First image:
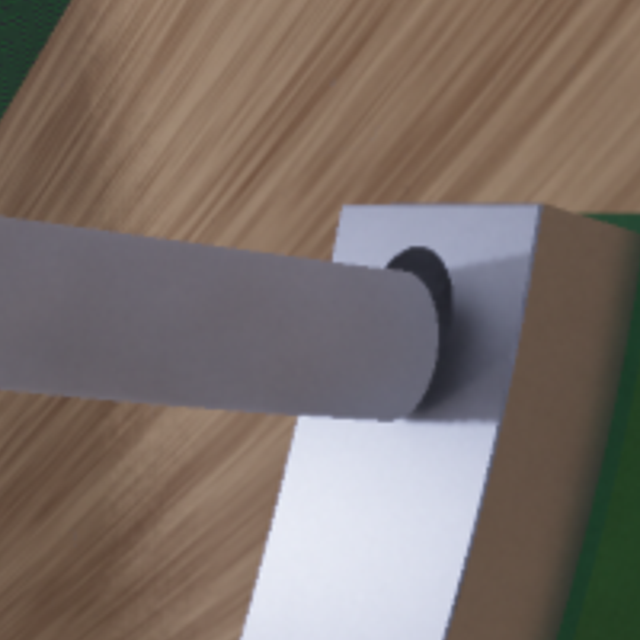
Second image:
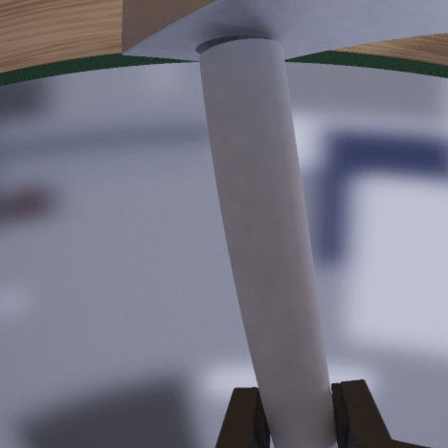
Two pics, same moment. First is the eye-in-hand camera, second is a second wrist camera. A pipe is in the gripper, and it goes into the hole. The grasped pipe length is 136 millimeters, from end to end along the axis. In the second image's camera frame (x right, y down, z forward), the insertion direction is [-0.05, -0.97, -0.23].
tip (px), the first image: (393, 346)
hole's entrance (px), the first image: (405, 319)
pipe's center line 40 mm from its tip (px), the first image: (86, 313)
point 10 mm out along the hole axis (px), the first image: (340, 304)
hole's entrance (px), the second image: (235, 47)
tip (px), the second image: (240, 53)
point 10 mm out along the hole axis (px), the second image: (237, 89)
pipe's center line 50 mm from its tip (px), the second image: (274, 277)
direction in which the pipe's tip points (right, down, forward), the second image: [-0.14, -0.97, -0.20]
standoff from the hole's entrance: 2.5 mm
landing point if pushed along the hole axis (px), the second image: (240, 42)
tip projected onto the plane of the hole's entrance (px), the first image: (409, 349)
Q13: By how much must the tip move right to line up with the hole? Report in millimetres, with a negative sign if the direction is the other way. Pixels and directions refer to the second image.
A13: -1.1
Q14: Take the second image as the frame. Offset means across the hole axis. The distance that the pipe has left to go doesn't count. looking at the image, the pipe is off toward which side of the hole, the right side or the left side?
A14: the right side
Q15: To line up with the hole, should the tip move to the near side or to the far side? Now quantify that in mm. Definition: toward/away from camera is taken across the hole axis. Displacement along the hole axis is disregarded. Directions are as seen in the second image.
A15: far side, 3.9 mm
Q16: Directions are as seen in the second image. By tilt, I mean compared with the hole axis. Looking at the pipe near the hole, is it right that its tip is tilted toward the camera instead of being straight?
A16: No
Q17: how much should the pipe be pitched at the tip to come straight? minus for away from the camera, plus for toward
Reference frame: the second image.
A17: +3°
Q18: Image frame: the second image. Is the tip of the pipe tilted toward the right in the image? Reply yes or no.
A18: no
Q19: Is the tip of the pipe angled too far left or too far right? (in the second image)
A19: Too far left
